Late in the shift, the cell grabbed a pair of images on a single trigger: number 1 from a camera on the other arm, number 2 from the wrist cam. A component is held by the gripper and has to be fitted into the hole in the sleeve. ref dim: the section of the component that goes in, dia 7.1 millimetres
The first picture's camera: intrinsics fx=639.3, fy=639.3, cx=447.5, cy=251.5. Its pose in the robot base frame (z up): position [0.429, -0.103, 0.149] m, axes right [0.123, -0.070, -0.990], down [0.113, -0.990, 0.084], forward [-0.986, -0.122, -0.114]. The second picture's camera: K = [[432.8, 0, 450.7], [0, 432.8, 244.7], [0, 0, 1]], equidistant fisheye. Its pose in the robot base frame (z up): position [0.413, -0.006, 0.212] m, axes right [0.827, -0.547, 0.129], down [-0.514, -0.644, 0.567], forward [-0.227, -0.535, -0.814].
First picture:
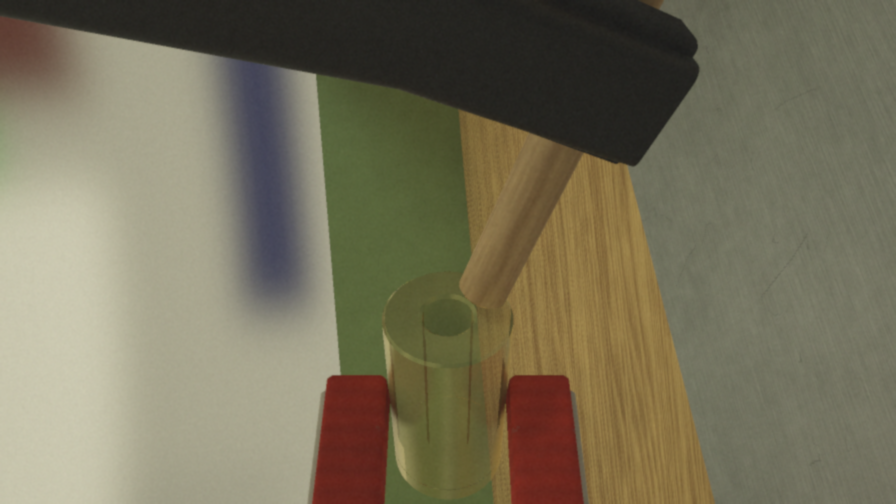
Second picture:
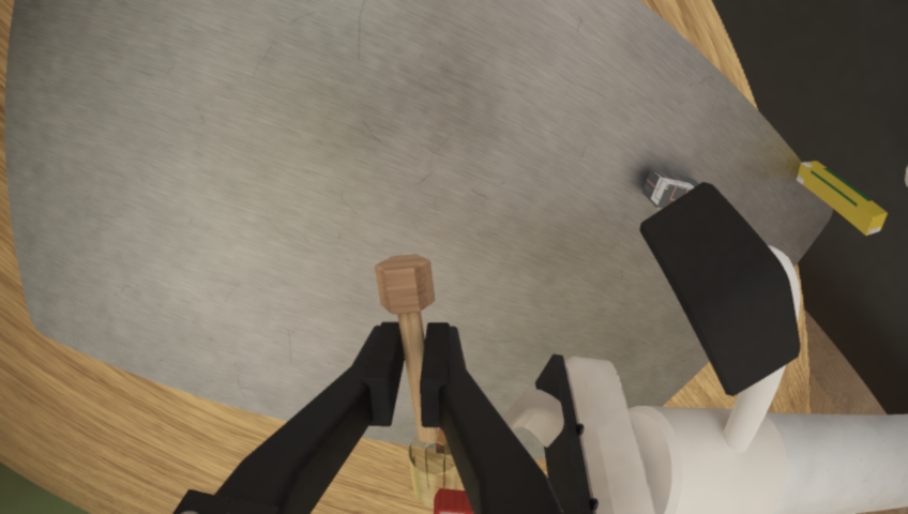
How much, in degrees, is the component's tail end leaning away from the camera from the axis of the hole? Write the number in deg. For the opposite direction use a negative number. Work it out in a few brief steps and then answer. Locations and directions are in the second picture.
If it were straight, the component would be seen about 29° from end-on
It's seen about 50° from end-on
Its tail end leans 50 - 29 = 21° away from the camera, so its leading end points towards the camera
Answer: 21
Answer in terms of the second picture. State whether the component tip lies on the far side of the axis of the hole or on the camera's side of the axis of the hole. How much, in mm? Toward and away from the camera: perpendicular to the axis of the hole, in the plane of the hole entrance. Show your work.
The second picture: leading end at (428, 437), hole at (435, 451)
The first picture: leading end at (481, 294), hole at (447, 314)
Let g be the gap along the axis, d the offset away from the second picture's camera, and s the offset to the right in the second picture
s ≈ -2.0 mm
In the second picture it looks 5.1 mm out along the axis: 0.46 g + 0.89 d + 0.01 s = 5.1
In the first picture it looks 2.8 mm out along the axis: 0.69 g + 0.05 d - 0.73 s = 2.8
Solving: g = 1.6 mm, d = 4.9 mm
Answer: Far side, 4.9 mm
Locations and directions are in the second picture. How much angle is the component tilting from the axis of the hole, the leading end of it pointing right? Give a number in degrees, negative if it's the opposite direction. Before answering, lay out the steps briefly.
Leading end at (428, 437)
50 mm back along its center line: (408, 309)
If it were straight, that would be at (424, 345)
The difference has a component of 16.6 px left
At about 3.55 px/mm, that's 16.6 / 3.55 = 4.7 mm
Its tail end leans asin(4.7 / 50) = 5° that way, so its leading end points right
Answer: 5
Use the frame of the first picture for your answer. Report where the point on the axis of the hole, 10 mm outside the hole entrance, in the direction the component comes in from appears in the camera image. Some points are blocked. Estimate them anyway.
(447, 261)
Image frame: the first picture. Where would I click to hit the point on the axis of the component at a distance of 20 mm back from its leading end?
(539, 175)
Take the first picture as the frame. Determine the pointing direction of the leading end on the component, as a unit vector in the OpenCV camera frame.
[-0.34, 0.78, 0.52]
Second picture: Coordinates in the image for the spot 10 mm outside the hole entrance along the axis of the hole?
(434, 437)
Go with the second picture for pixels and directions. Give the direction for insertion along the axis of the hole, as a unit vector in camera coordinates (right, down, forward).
[-0.02, 0.81, 0.58]
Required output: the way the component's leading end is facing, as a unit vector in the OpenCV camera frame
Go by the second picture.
[0.10, 0.96, 0.26]
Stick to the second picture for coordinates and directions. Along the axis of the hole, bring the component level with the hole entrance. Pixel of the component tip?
(429, 439)
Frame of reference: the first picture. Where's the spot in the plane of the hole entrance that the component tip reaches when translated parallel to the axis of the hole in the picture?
(480, 302)
